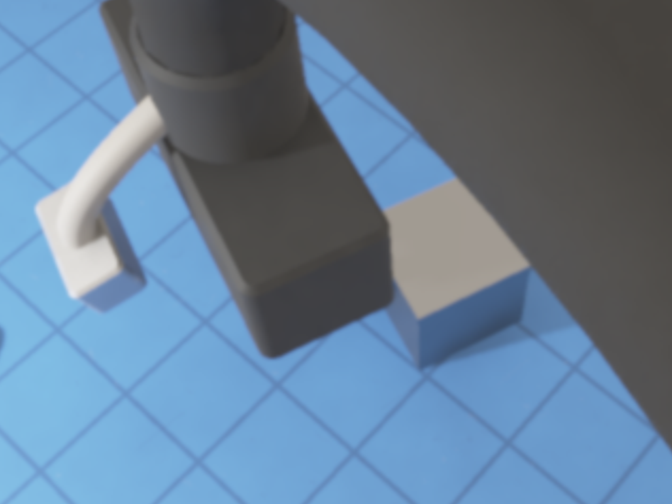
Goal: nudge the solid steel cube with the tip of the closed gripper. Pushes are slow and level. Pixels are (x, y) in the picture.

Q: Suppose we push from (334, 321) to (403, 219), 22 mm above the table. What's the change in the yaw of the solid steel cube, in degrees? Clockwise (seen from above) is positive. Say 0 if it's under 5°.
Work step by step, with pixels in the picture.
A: In the picture, it goes mostly up.
The center of mass is at (444, 272). Projected to the push's height, it's at (443, 280).
The push's line passes left of the center of mass.
Pushing up, left of the center of mass, turns it clockwise.
Answer: 41
